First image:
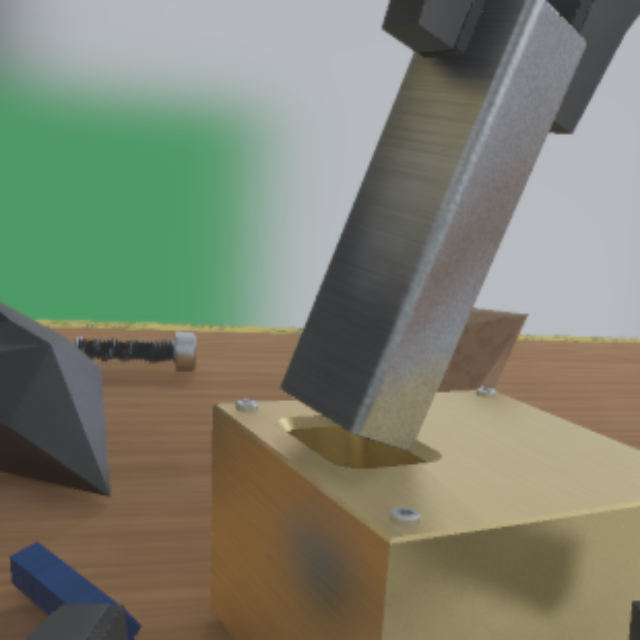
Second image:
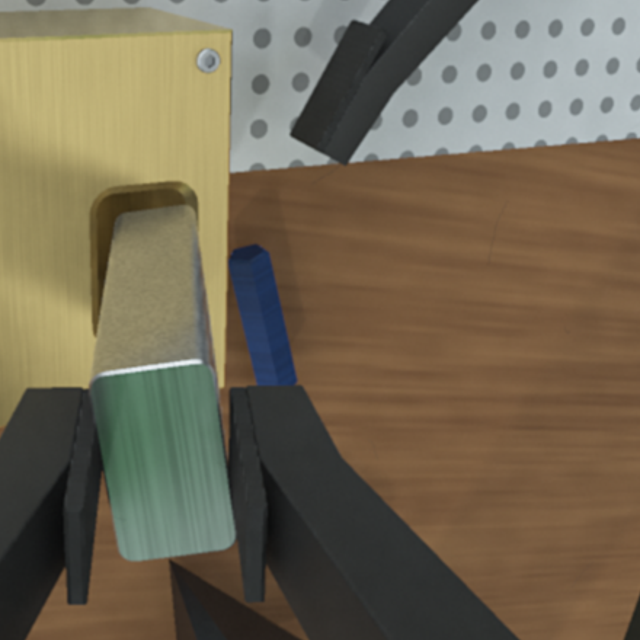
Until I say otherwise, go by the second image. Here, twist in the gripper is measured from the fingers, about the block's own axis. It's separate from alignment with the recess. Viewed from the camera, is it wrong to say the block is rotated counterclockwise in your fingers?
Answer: No
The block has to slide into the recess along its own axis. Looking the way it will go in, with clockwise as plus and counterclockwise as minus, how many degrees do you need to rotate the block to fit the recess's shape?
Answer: +8°
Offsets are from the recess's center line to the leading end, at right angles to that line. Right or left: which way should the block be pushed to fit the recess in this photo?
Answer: It should be pushed to the left.
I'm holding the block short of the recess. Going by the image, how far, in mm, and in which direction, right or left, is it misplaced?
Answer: 3 mm, right
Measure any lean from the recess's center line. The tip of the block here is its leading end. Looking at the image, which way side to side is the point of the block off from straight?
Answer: Right
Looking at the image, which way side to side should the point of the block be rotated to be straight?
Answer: Left
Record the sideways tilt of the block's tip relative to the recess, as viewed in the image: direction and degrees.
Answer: Right, 20°
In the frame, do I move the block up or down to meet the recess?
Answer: up
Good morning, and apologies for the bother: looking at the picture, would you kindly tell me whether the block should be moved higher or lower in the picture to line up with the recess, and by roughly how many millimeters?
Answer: Higher, by 1 mm
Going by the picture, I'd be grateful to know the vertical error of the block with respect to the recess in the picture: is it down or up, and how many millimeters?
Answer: Down, 1 mm
